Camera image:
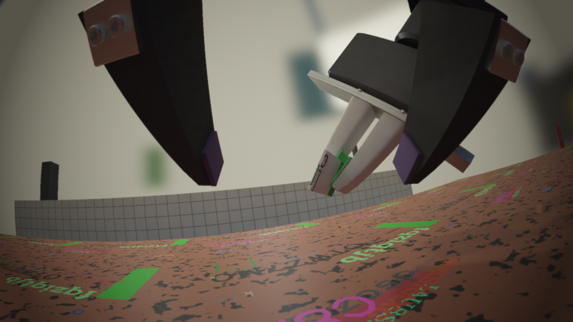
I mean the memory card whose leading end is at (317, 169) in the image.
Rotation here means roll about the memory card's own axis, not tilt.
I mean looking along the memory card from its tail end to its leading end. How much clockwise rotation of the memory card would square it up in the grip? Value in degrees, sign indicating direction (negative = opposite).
-15

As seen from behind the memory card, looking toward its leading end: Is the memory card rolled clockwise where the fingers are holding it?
yes

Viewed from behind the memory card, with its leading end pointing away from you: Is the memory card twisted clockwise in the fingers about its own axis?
yes
